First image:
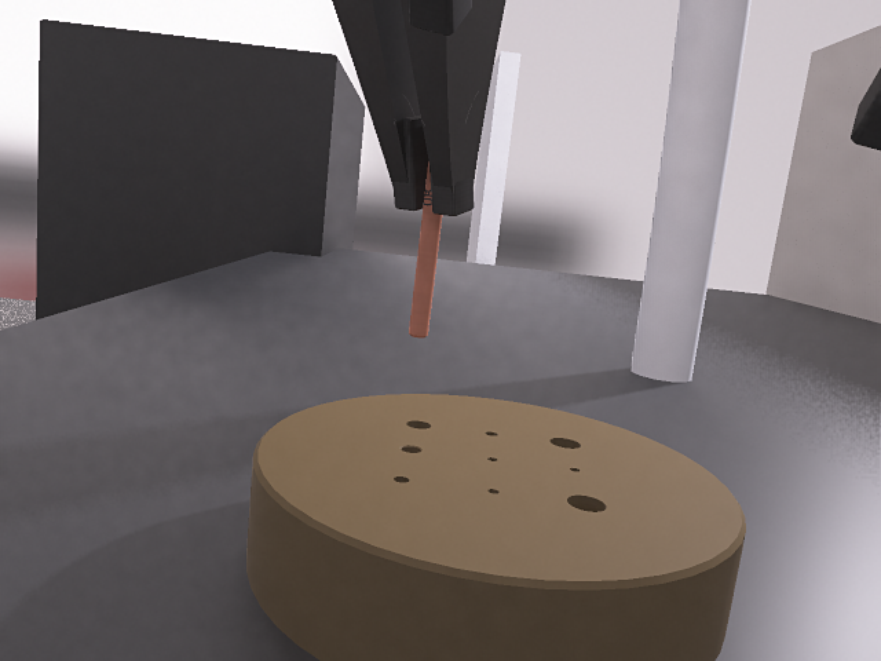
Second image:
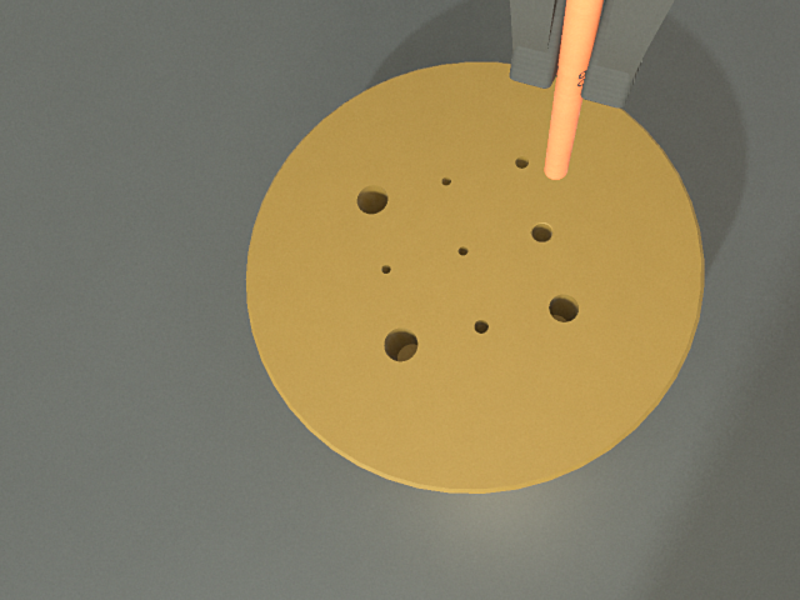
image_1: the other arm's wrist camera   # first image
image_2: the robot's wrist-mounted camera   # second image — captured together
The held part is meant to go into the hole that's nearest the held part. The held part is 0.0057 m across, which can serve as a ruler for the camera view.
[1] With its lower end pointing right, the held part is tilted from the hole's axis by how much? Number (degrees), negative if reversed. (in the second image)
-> 1
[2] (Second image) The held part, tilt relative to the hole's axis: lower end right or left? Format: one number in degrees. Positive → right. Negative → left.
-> 1
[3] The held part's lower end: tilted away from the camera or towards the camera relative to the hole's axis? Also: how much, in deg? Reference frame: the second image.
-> 0°
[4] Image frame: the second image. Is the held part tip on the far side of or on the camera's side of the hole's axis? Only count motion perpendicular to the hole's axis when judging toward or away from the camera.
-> far side
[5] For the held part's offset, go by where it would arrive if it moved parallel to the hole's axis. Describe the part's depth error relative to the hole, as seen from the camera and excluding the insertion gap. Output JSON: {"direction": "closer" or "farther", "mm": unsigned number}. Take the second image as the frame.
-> {"direction": "farther", "mm": 3}
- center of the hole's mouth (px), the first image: [411, 449]
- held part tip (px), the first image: [417, 336]
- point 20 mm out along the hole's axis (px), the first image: [417, 385]
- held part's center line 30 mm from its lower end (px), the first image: [430, 233]
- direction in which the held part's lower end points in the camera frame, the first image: [-0.12, 0.98, 0.18]
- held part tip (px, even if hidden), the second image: [555, 170]
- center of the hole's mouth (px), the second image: [542, 232]
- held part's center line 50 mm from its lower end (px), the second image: [579, 31]
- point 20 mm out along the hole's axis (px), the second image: [547, 205]
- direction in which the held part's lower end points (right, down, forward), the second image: [0.17, 0.27, 0.95]
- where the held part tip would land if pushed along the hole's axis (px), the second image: [544, 225]
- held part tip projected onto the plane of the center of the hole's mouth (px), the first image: [405, 450]
